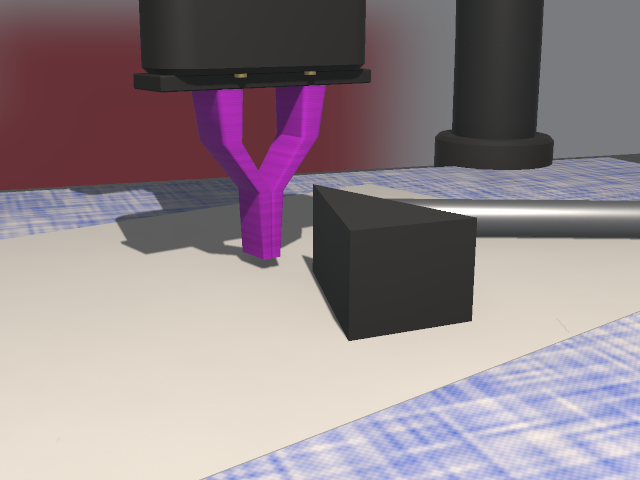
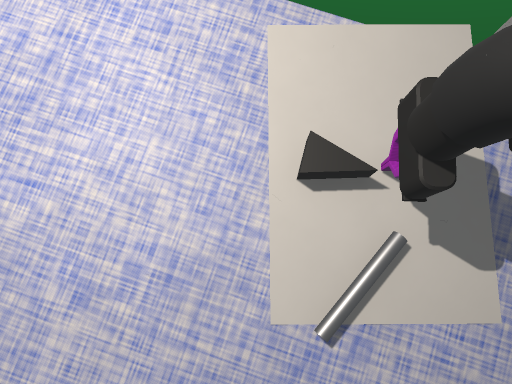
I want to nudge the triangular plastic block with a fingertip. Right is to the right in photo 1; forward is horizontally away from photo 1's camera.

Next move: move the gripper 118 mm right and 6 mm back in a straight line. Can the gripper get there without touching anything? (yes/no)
no
